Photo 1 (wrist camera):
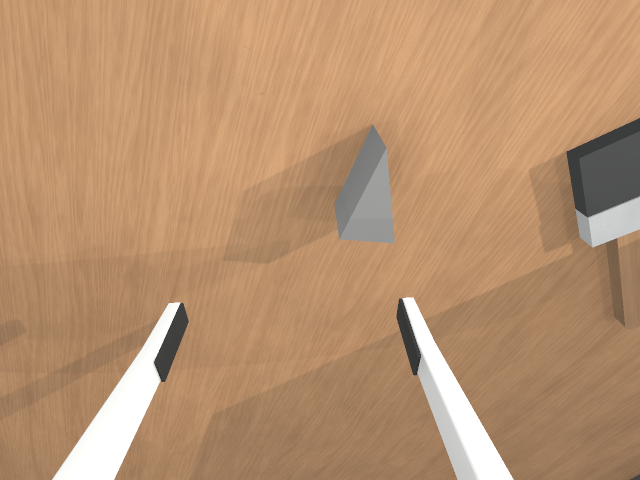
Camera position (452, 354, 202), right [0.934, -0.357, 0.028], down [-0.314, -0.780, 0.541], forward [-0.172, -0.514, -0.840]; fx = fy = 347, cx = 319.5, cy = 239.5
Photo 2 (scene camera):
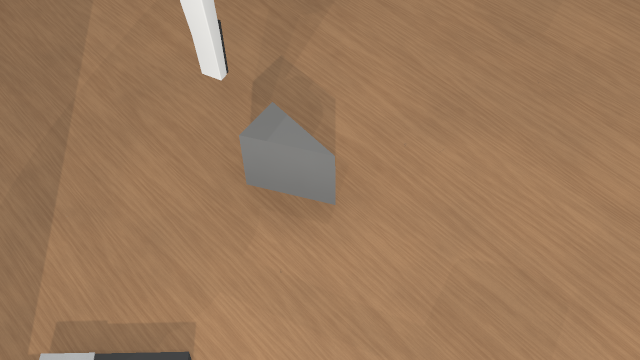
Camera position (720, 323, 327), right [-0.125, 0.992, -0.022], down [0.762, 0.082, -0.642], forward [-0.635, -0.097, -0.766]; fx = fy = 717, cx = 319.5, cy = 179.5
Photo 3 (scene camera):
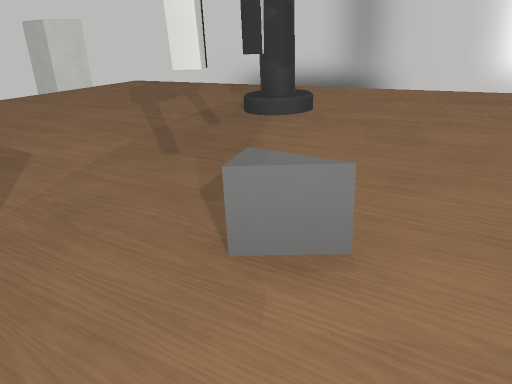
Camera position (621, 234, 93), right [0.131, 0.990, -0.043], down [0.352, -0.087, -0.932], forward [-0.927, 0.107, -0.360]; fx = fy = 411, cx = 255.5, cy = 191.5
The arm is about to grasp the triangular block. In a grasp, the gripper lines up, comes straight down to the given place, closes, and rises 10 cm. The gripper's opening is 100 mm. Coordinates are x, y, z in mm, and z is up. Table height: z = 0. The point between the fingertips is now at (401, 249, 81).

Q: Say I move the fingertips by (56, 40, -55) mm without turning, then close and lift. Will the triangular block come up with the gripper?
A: Yes.
